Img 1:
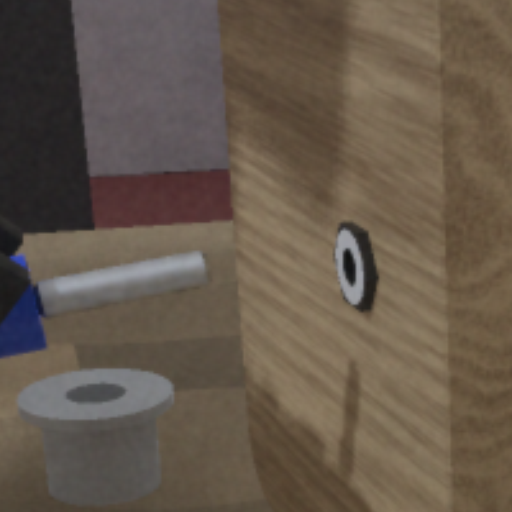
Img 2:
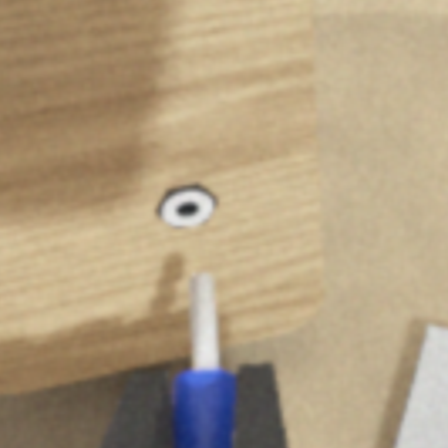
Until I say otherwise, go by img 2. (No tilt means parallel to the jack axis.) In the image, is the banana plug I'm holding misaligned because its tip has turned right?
Yes
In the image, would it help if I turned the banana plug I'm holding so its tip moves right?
No
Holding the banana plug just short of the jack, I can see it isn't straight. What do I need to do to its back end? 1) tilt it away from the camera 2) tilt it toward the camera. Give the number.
2
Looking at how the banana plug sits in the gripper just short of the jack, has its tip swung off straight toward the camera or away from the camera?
Its tip has swung 7° toward the camera.
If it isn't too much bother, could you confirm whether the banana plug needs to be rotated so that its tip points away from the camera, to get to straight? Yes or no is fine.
Yes
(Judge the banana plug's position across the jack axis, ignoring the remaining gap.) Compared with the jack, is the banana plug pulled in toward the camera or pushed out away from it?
Pulled in
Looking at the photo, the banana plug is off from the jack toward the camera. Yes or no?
Yes
